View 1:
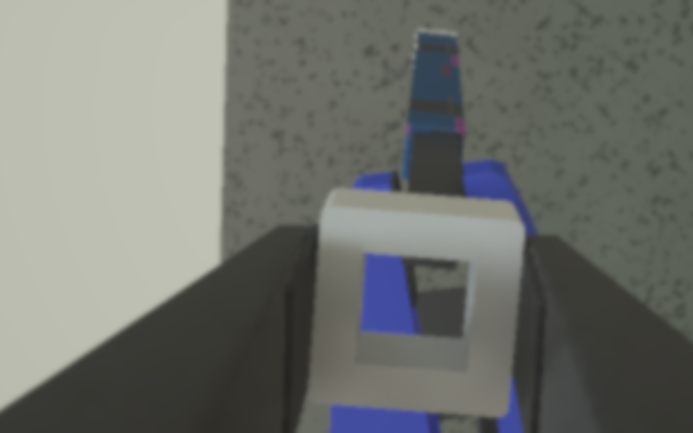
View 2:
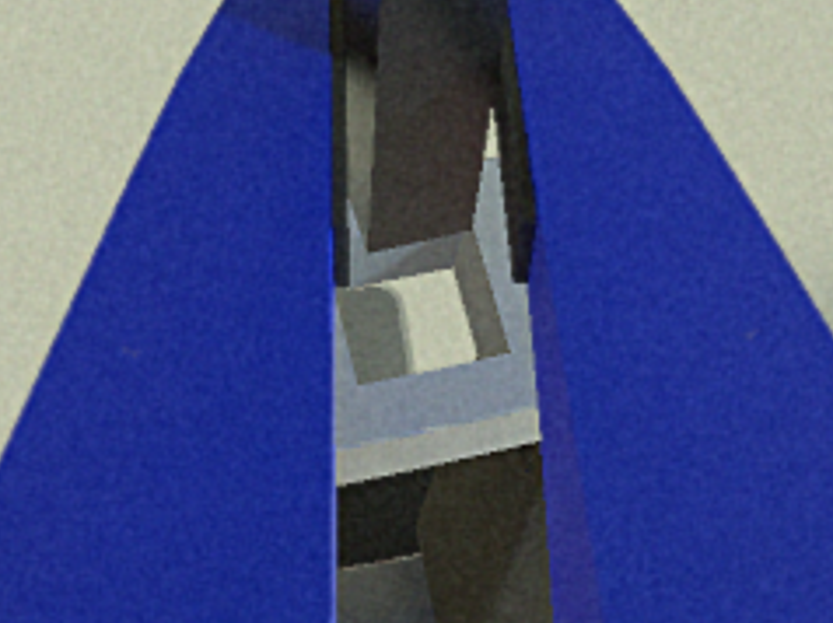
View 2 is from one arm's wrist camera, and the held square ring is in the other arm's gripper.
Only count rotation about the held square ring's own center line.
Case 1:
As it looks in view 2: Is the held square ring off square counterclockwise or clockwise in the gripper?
Counterclockwise
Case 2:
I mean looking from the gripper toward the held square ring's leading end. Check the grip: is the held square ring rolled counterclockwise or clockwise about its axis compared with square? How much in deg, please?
Clockwise, 2°
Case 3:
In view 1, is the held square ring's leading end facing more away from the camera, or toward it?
Away
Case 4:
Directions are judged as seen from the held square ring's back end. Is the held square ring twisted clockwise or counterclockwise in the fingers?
Clockwise
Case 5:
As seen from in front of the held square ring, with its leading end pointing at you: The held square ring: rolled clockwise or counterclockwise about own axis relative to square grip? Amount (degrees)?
Counterclockwise, 2°
